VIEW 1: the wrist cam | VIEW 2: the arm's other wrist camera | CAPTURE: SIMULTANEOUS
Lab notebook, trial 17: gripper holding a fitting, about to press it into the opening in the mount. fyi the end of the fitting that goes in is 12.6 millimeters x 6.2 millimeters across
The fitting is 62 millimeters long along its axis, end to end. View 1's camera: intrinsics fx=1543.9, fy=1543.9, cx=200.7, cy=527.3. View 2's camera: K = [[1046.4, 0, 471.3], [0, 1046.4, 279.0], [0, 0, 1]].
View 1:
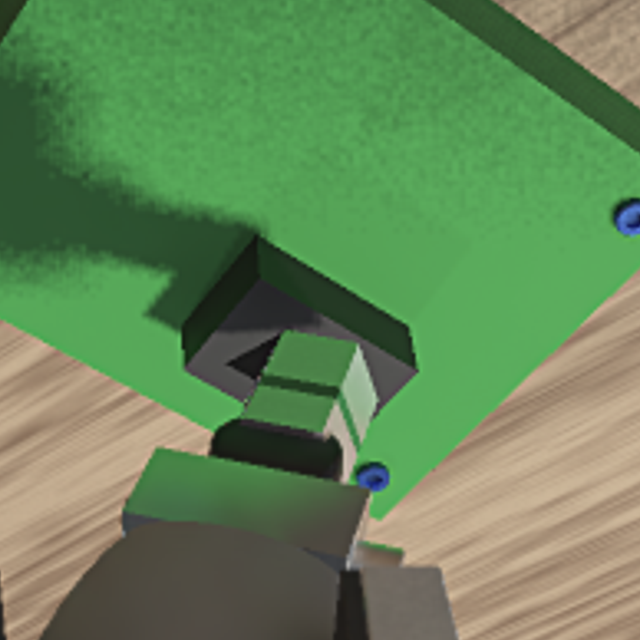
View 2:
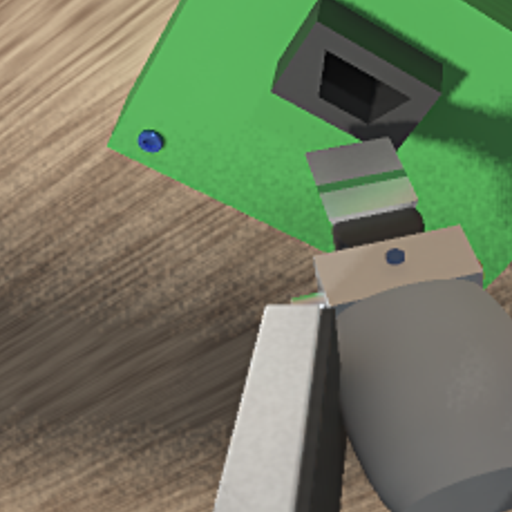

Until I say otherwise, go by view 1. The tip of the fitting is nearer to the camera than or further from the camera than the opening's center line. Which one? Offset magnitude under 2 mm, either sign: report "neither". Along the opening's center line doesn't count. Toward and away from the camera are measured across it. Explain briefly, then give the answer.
View 1: leading end at (320, 361), opening at (300, 371)
View 2: leading end at (348, 160), opening at (356, 92)
Let g be the gap along the axis, d the offset away from view 1's camera, and s the offset to the right in view 1
s ≈ 2.1 mm
In view 1 it looks -0.8 mm out along the axis: 0.6 g + 0.8 d - 0.01 s = -0.8
In view 2 it looks 10.0 mm out along the axis: 0.54 g - 0.8 d + 0.26 s = 10.0
Solving: g = 7.6 mm, d = -6.7 mm
Answer: nearer

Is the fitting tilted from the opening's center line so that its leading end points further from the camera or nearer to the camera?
further

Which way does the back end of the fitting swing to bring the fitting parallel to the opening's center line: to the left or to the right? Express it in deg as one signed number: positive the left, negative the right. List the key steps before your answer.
Leading end at (320, 361)
30 mm back along its center line: (238, 549)
If it were straight, that would be at (345, 566)
The difference has a component of 104.5 px to the left
At about 11.55 px/mm, that's 104.5 / 11.55 = 9.0 mm
Its back end leans asin(9.0 / 30) = 17° that way, so its leading end points to the right
Answer: -17

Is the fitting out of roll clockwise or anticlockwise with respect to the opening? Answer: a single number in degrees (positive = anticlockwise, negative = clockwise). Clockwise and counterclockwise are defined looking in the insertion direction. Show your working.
Across its leading end, its midline runs from (265, 351) to (376, 371)
Matched to the opening, that would run from (276, 325) to (363, 395)
So it's rolled about 34° anticlockwise
Answer: +34
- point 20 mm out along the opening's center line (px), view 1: (313, 493)
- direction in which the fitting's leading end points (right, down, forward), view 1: [0.29, -0.62, 0.72]
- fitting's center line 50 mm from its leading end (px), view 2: (452, 414)
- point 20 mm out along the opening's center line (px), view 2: (346, 173)
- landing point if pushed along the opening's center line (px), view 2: (351, 131)
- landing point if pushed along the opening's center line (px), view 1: (315, 317)

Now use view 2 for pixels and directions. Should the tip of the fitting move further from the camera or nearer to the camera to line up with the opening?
nearer

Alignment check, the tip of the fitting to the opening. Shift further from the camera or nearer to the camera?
nearer
